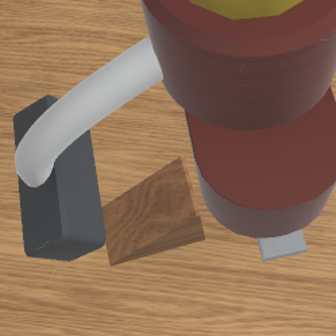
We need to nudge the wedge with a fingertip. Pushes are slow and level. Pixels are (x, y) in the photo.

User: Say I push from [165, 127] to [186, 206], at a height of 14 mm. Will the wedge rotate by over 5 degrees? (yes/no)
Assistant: yes
